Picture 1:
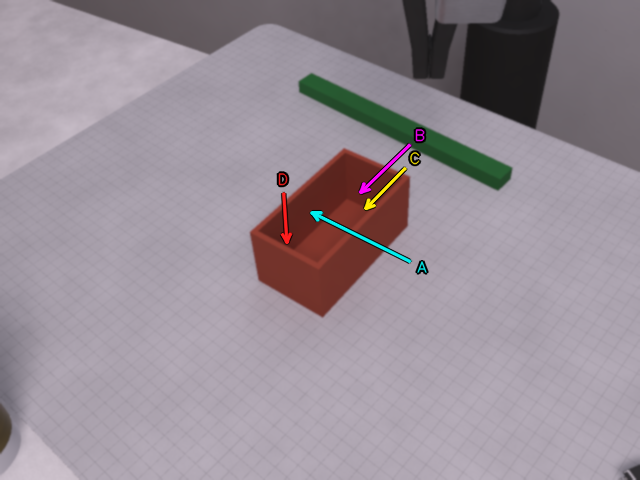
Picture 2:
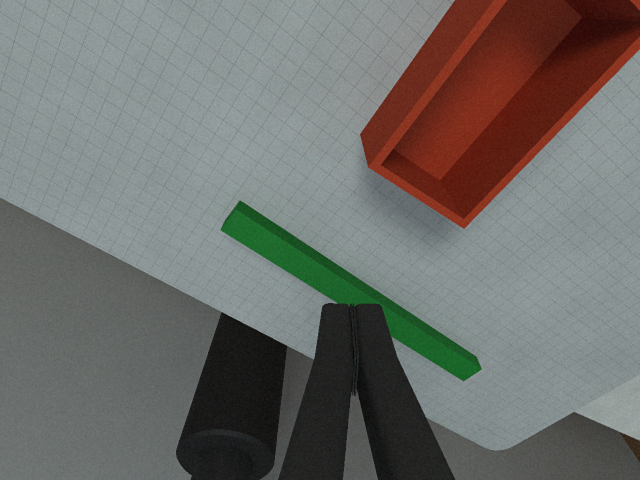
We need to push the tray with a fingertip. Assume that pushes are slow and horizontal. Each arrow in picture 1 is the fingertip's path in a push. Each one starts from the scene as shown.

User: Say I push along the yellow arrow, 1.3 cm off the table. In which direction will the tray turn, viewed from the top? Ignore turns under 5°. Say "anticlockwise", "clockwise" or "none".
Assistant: none

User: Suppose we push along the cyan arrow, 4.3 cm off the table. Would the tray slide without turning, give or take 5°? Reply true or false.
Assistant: false
